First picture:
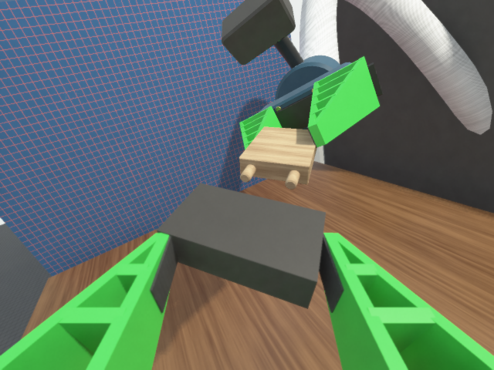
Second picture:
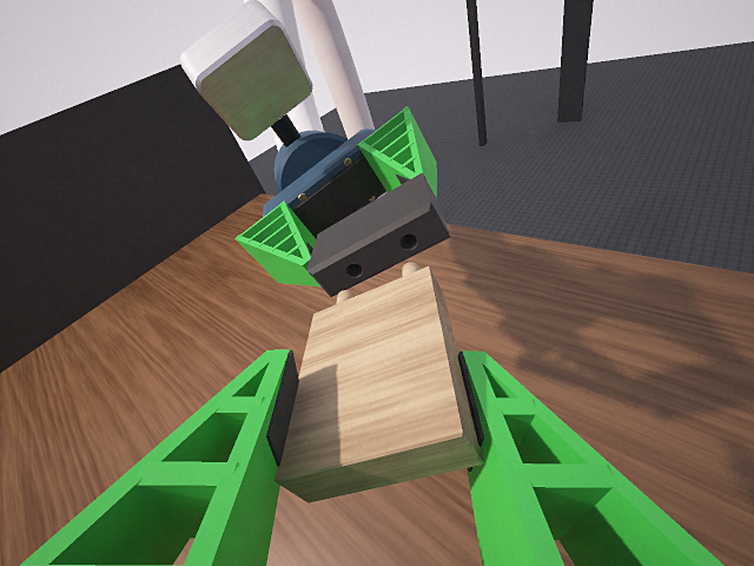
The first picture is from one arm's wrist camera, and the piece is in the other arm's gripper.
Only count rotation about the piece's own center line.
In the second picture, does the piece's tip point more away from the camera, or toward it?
Away

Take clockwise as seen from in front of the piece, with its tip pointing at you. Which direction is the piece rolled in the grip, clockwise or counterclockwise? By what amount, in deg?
Clockwise, 28°

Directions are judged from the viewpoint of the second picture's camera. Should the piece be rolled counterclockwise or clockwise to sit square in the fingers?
Clockwise

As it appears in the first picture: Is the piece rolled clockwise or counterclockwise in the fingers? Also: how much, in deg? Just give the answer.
Clockwise, 28°

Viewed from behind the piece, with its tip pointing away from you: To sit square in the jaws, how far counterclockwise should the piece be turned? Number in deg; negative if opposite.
-28
